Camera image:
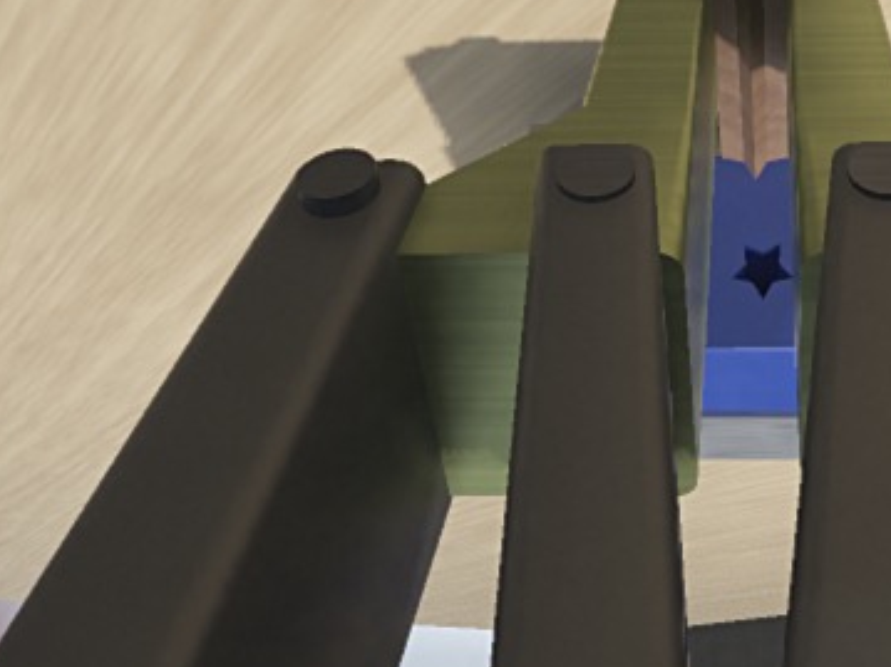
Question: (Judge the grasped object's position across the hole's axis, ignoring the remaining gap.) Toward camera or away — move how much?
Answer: 0.7 mm away from the camera.
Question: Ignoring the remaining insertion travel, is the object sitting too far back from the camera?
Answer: No.
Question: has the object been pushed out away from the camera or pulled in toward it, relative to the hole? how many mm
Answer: pulled in toward the camera, 0.7 mm
